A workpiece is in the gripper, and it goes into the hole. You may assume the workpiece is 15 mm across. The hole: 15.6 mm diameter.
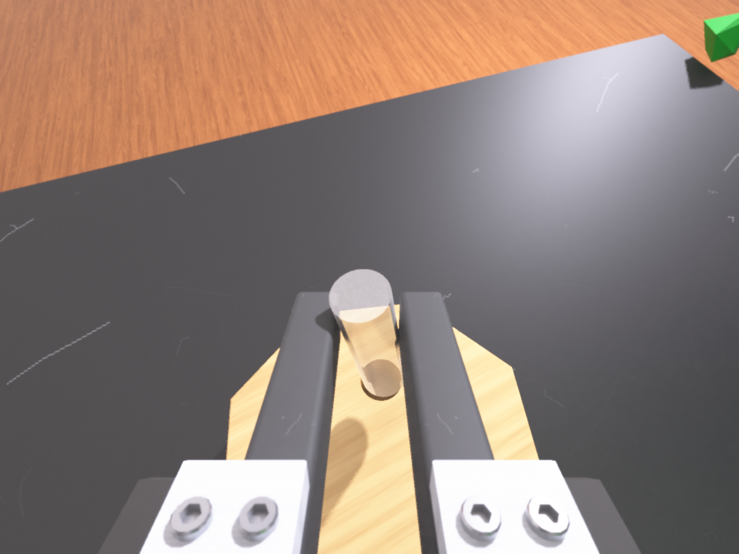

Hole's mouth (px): (381, 379)
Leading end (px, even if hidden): (384, 376)
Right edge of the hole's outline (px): (402, 379)
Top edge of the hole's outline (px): (380, 359)
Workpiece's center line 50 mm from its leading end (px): (361, 299)
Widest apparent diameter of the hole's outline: 42 px
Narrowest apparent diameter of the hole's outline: 41 px
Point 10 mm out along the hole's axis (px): (380, 371)
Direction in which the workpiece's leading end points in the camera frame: [0.14, 0.57, 0.81]
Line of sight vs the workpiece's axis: 22°
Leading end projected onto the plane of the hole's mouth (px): (384, 384)
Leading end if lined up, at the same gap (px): (380, 370)
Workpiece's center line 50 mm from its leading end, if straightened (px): (383, 316)

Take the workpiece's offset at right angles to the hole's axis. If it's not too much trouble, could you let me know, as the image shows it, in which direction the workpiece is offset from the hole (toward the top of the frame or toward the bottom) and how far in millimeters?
Toward the bottom of the frame, 2 mm

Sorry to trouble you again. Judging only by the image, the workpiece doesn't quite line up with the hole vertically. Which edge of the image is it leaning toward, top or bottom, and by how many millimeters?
Bottom, 2 mm

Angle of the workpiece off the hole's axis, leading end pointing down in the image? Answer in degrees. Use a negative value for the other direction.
+5

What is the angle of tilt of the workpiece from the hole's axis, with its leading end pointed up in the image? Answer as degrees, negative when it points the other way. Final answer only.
-5

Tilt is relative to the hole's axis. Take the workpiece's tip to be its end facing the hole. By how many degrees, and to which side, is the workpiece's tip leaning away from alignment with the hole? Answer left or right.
6 degrees, right

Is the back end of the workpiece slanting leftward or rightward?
It slants leftward.
